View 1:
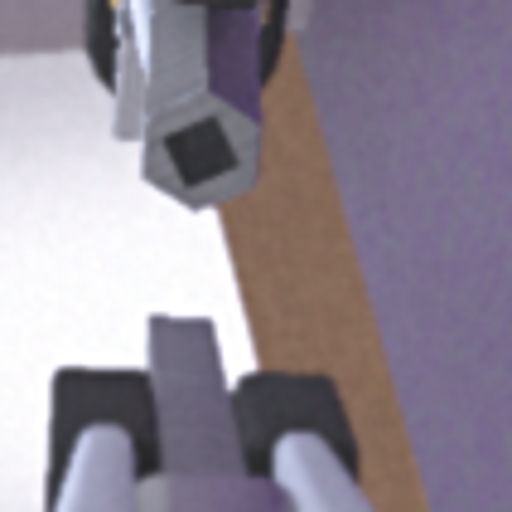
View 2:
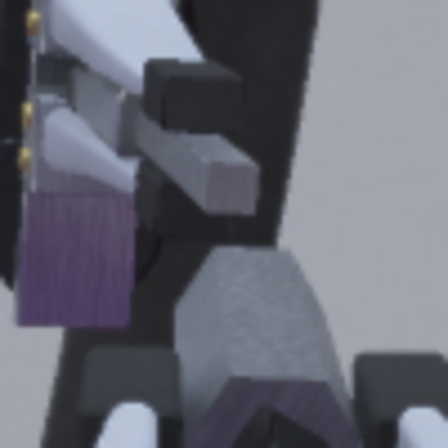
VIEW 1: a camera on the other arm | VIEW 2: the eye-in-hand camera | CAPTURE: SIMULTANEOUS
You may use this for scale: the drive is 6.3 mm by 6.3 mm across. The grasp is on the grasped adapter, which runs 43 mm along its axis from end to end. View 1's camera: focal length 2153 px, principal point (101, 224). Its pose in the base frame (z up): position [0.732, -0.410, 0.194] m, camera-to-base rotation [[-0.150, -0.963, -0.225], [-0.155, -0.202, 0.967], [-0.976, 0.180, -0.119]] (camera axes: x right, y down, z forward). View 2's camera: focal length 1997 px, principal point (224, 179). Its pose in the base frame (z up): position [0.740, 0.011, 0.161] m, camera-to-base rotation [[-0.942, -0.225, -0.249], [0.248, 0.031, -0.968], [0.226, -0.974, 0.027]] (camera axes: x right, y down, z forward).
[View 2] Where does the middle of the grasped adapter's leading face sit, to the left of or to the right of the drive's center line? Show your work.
Leading end at (249, 310), drive at (232, 188)
Gap along the axis ≈ 47.6 mm
Pushed straight on, it lands at (162, 217)
Its miss has a component of 69.5 px to the left
Scale that way ≈ 7.98 px/mm
Offset = 69.5 / 7.98 = 8.7 mm
So: Left
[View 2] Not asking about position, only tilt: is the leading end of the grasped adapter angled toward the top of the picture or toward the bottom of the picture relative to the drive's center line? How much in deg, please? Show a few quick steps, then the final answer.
Leading end at (249, 310)
30 mm back along its center line: (265, 406)
If it were straight, that would be at (328, 395)
The difference has a component of 9.0 px toward the bottom of the picture
At about 11.31 px/mm, that's 9.0 / 11.31 = 0.8 mm
Its back end leans asin(0.8 / 30) = 2° that way, so its leading end points toward the top of the picture
So: Up, 2°
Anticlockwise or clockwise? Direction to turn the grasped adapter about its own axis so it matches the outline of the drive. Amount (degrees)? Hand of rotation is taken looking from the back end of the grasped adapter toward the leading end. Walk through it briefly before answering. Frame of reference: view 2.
Across its leading end, its midline runs from (194, 276) to (304, 344)
Matched to the drive, that would run from (184, 306) to (314, 315)
So it's rolled about 28° clockwise
So: Anticlockwise, 28°
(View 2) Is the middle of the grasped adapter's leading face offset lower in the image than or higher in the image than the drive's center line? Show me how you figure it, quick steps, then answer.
Leading end at (249, 310), drive at (232, 188)
Gap along the axis ≈ 47.6 mm
Pushed straight on, it lands at (162, 217)
Its miss has a component of 26.1 px toward the bottom of the picture
Scale that way ≈ 7.98 px/mm
Offset = 26.1 / 7.98 = 3.3 mm
So: Lower
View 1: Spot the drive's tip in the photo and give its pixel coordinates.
(178, 348)
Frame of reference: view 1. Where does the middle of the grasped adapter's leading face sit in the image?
(200, 152)
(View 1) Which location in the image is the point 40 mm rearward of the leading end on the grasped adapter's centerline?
(200, 36)
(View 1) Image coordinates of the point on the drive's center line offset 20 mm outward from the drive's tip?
(170, 290)
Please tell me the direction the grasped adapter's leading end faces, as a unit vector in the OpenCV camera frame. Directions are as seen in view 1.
[-0.04, 0.39, -0.92]
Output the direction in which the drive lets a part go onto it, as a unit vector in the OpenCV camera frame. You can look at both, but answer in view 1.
[0.01, 0.23, -0.97]
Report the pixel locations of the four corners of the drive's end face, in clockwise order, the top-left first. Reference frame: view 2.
(209, 161), (259, 163), (255, 214), (205, 212)
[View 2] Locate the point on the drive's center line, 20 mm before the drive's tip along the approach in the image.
(270, 220)
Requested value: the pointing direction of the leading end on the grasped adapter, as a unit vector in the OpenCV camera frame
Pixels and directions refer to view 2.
[-0.03, -0.21, 0.98]
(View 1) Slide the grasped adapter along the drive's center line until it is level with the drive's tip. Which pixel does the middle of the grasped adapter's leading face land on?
(227, 257)
